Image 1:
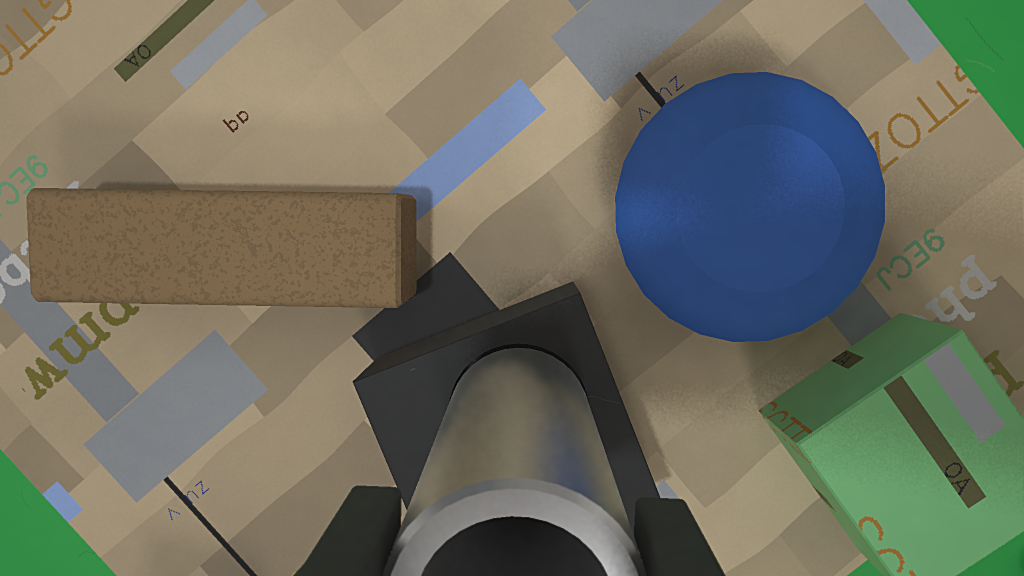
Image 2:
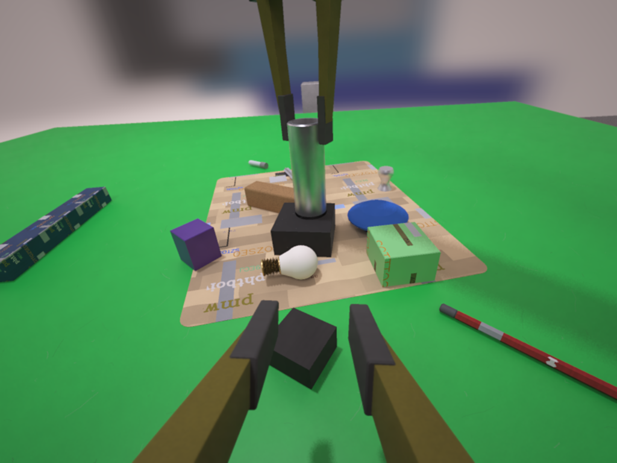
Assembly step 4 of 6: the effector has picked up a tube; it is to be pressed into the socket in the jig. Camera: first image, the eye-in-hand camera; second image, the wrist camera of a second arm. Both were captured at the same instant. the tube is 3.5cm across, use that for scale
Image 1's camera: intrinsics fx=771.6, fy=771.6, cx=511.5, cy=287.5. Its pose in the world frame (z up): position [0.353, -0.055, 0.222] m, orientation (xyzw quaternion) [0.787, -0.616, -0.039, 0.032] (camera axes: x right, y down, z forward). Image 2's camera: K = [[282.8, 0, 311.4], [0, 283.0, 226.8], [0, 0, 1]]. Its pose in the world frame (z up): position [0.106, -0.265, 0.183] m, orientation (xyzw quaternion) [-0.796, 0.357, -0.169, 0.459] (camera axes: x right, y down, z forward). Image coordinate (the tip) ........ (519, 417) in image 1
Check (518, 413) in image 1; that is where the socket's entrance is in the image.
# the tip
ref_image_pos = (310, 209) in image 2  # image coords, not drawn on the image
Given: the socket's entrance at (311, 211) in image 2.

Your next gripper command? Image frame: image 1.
It's lined up and straight, so guide it straight in.
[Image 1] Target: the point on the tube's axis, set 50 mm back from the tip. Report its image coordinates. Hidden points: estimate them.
(517, 489)
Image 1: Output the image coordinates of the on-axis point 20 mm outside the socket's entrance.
(517, 436)
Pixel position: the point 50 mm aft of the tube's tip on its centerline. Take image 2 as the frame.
(308, 166)
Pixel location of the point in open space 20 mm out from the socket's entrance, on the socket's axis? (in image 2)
(309, 195)
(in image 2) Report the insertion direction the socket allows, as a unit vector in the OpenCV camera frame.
[0.06, 0.85, 0.52]
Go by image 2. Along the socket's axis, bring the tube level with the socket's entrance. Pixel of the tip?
(311, 211)
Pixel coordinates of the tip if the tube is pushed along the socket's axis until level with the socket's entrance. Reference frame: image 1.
(519, 413)
